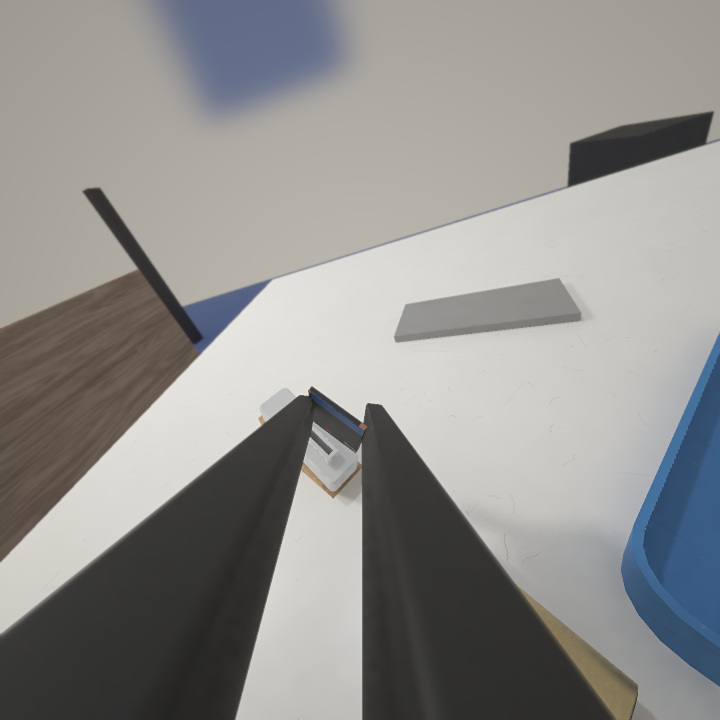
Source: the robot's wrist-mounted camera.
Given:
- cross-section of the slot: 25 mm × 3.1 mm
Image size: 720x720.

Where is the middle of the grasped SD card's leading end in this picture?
(334, 434)
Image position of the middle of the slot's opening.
(313, 435)
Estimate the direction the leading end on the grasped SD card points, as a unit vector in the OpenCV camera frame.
[-0.11, 0.50, 0.86]
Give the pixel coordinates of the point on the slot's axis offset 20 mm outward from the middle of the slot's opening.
(311, 418)
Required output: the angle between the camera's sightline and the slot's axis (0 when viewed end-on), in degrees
22.6 deg
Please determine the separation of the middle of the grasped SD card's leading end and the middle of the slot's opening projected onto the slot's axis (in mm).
21.9 mm
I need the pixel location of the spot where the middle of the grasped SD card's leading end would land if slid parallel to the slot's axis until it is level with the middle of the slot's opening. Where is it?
(334, 452)
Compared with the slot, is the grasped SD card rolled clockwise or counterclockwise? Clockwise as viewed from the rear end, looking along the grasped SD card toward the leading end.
Counterclockwise
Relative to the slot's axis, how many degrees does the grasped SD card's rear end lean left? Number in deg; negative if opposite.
-1.3
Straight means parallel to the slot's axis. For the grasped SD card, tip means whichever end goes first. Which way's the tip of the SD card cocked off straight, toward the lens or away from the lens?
Away
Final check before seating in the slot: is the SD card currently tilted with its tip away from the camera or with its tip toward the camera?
It is tilted with its tip 6.5° away from the camera.
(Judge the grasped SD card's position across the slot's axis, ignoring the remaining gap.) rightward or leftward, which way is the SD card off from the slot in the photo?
rightward
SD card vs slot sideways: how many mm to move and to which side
9.6 mm, left
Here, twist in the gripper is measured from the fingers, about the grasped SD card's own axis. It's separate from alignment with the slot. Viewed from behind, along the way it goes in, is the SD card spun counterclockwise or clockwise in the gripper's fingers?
clockwise
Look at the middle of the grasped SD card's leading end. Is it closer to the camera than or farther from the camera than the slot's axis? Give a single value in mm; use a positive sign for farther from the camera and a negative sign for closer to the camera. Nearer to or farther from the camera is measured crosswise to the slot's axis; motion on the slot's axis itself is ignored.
-9.8
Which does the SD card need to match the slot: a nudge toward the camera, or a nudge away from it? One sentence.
It needs a nudge away from the camera.
